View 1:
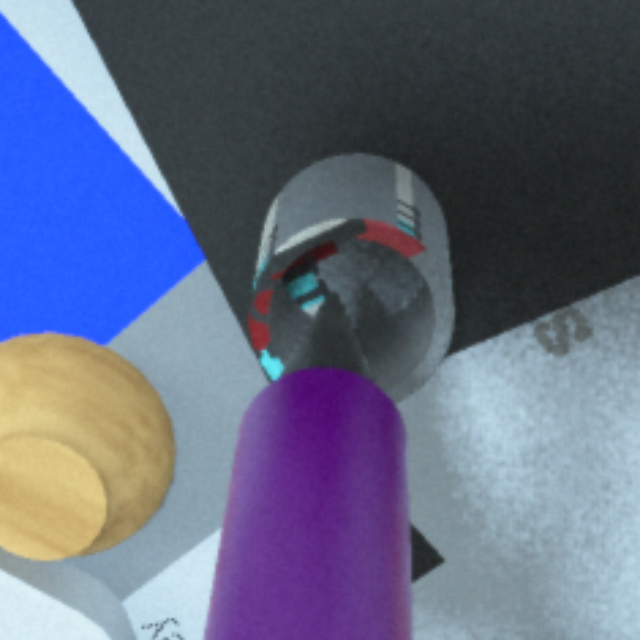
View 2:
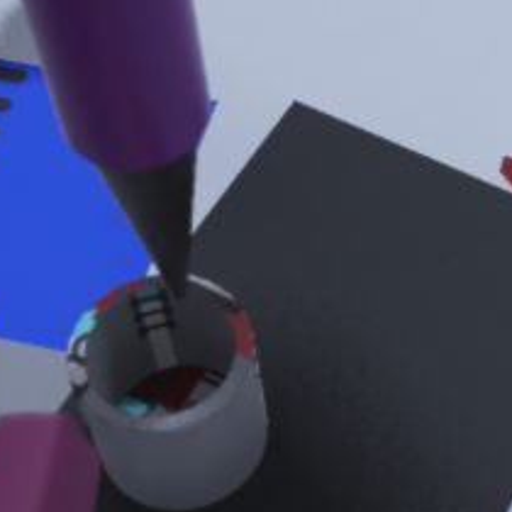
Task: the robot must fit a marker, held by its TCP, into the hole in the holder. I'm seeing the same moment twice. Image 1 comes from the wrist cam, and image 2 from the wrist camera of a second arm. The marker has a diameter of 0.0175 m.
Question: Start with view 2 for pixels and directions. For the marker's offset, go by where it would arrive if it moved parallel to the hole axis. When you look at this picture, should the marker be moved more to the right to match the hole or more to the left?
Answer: left
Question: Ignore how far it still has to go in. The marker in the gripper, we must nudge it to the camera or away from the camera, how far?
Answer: To the camera, 4.0 mm.
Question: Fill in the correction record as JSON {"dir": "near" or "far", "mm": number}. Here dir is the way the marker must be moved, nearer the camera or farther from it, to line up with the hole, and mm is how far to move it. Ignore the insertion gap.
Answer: {"dir": "near", "mm": 4.0}
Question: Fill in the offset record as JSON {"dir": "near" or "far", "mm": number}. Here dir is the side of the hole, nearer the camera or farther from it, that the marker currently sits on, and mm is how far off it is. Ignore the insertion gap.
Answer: {"dir": "far", "mm": 4.0}
